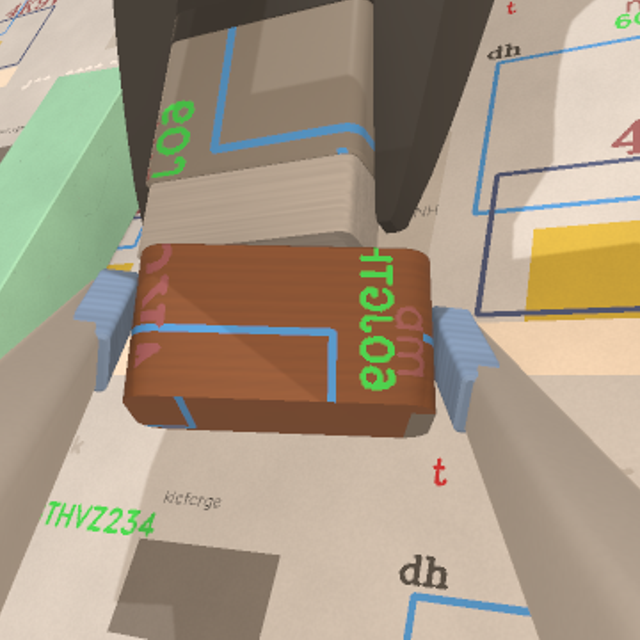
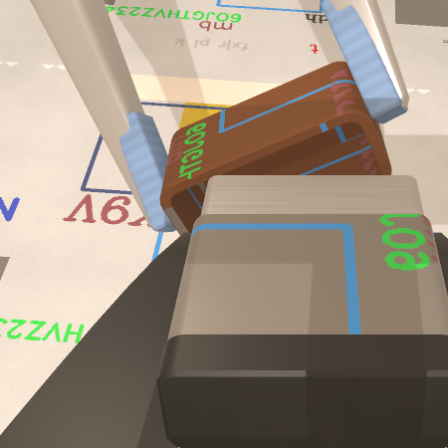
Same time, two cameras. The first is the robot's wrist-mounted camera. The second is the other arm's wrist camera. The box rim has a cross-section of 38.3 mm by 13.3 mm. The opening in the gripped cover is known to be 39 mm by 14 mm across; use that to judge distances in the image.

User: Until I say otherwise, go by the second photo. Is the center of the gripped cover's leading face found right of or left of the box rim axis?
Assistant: left
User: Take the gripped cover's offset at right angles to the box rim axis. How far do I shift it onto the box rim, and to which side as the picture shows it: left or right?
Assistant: 7 mm to the right
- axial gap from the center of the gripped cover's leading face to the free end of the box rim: 0.003 m
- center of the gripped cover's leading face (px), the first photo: (285, 270)
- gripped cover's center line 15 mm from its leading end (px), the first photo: (281, 363)
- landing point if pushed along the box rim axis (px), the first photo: (287, 251)
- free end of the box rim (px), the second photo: (312, 206)
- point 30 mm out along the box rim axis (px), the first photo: (230, 448)
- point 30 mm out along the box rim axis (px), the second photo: (312, 130)
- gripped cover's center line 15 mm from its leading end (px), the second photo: (274, 149)
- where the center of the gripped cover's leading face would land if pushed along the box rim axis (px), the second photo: (274, 197)
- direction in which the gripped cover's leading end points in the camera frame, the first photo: [0.05, -0.88, 0.46]
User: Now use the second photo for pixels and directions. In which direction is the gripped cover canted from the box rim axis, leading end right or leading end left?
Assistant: right
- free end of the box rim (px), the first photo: (253, 260)
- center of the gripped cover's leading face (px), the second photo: (275, 188)
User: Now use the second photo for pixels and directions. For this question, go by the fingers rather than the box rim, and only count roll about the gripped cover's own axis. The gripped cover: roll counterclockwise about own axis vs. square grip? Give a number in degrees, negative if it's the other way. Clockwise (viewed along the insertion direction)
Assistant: 7
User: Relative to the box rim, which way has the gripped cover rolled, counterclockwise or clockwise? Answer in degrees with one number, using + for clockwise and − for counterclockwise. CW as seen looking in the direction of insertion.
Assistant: 23
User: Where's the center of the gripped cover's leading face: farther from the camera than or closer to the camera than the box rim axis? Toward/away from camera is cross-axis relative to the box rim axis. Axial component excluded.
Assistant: closer
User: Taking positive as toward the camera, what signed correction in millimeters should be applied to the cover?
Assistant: -2 mm
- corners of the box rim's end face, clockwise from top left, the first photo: (132, 254), (348, 229), (380, 265), (174, 284)
